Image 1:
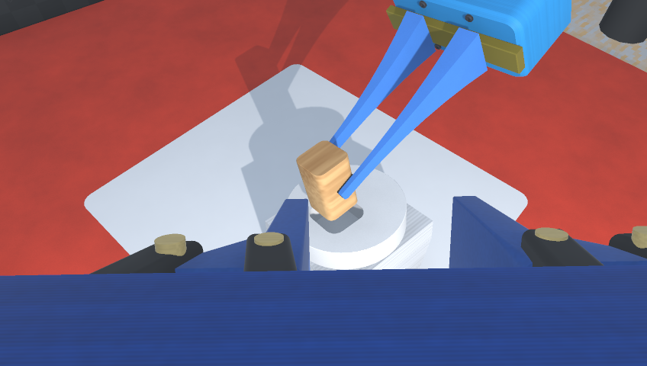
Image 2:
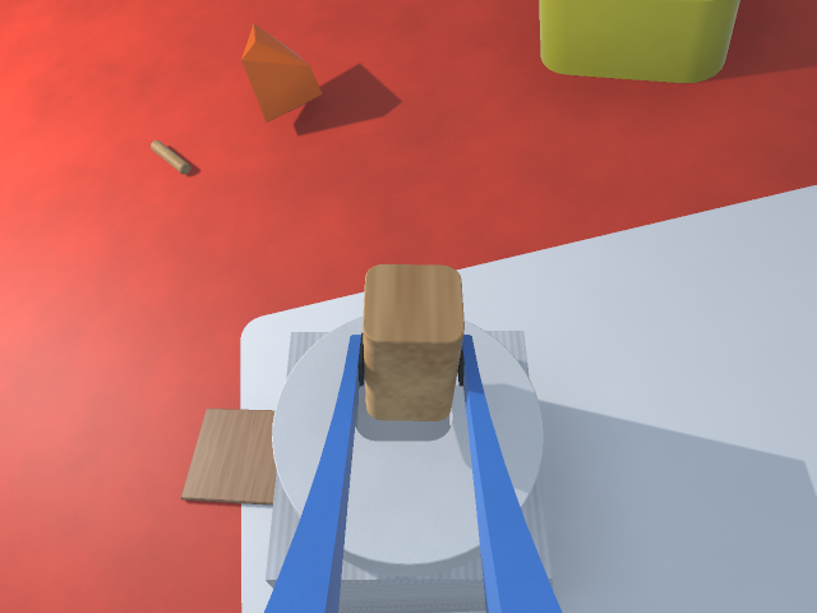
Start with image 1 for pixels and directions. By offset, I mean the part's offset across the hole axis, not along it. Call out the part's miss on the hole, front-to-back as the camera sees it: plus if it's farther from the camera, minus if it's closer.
+2 mm
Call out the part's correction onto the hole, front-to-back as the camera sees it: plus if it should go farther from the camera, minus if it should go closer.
-2 mm
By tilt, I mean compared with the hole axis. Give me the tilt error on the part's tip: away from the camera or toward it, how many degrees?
Away from the camera, 2°
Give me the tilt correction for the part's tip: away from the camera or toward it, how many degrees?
Toward the camera, 2°
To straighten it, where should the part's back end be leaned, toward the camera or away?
It should be leaned away from the camera.
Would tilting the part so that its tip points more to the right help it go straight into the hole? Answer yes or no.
no
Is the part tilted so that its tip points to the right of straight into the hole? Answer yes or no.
yes
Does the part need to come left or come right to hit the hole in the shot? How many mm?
Right, 1 mm
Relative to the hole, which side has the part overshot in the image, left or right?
Left
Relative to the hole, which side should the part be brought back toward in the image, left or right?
Right
